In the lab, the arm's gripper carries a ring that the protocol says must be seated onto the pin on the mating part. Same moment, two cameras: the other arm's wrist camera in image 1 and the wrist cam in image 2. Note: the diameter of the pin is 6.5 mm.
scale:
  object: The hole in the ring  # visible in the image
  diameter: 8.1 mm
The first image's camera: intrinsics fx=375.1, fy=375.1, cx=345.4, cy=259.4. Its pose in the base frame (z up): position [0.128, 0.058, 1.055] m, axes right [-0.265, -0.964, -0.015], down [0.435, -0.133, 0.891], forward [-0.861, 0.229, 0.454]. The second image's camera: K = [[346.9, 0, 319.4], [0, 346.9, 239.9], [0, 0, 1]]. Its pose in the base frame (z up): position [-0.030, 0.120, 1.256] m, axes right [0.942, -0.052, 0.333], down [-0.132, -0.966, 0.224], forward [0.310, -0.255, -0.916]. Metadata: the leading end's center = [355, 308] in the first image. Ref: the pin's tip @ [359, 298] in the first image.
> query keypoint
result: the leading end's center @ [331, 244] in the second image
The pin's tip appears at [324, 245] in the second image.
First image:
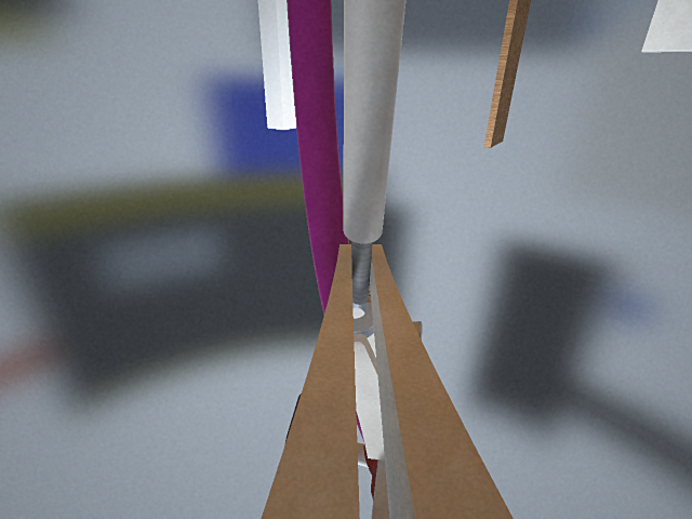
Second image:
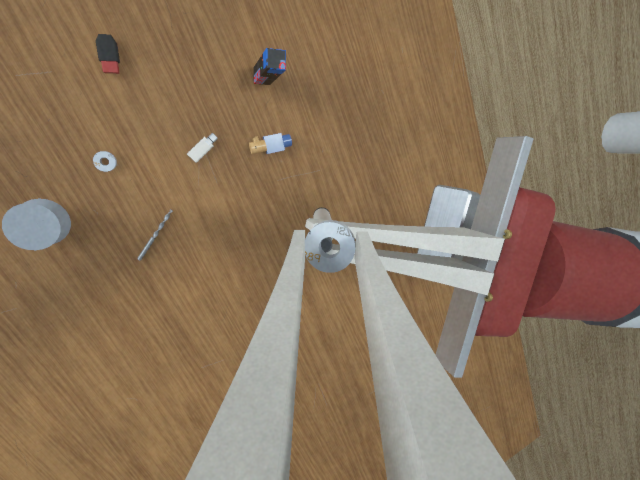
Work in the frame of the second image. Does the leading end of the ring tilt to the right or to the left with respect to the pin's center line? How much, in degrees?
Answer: Right, 7 degrees
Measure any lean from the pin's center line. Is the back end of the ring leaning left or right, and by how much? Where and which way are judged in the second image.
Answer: Left, 7°
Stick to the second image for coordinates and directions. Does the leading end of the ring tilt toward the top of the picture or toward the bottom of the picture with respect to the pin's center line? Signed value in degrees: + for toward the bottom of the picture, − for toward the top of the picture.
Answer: 0
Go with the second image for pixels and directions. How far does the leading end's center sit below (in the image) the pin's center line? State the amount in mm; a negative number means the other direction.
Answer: -1
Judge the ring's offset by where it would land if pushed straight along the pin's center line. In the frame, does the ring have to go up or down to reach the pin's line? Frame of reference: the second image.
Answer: It has to go down in the frame.
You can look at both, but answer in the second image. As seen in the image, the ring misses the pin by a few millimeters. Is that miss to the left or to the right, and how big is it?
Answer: To the right, 3 mm
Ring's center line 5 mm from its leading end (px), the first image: [355, 314]
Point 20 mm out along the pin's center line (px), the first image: [357, 328]
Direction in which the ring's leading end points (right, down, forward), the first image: [-0.02, -0.59, -0.80]
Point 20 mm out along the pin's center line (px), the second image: [325, 256]
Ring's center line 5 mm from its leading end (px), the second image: [329, 246]
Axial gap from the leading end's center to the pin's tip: 3 mm
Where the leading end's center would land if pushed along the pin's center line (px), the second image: [330, 243]
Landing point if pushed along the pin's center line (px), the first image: [355, 303]
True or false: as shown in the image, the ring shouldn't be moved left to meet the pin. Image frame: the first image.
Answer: True
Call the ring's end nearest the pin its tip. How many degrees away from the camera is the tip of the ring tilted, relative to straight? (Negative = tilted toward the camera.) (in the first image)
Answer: -7°
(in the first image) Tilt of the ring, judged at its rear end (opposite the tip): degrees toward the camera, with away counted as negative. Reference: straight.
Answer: -7°
